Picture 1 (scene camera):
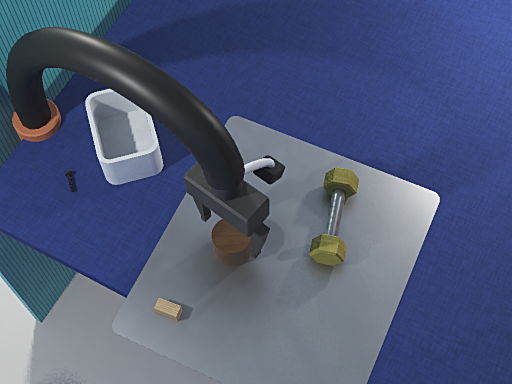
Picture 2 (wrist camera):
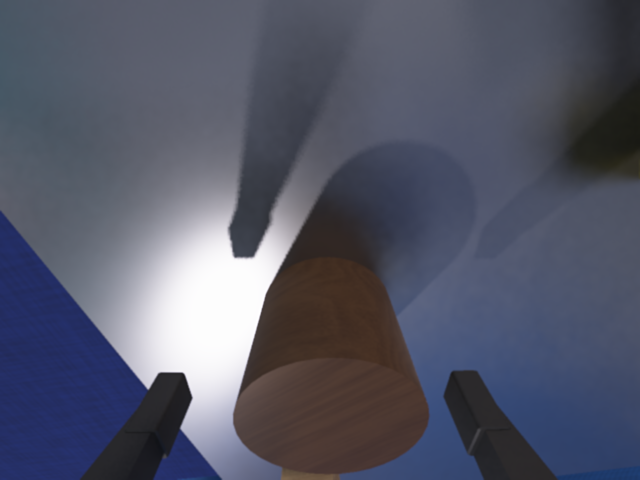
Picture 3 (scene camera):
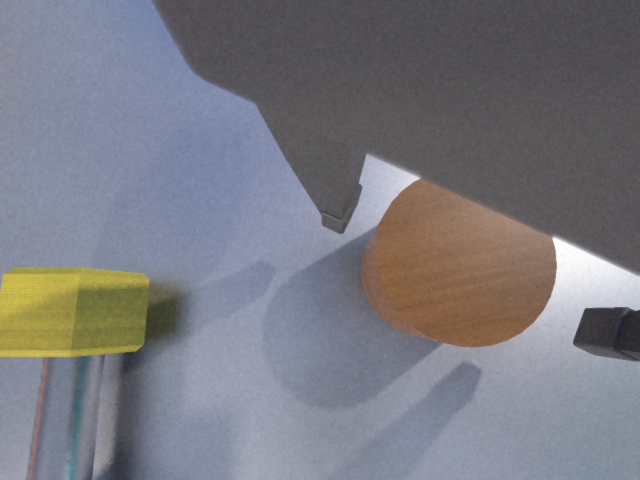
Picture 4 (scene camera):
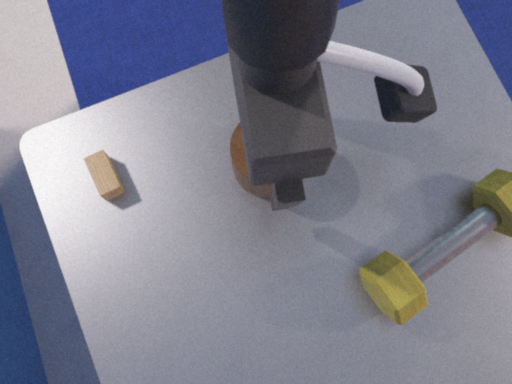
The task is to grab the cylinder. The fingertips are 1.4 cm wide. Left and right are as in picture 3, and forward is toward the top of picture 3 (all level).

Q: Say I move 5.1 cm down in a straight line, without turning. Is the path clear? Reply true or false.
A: false
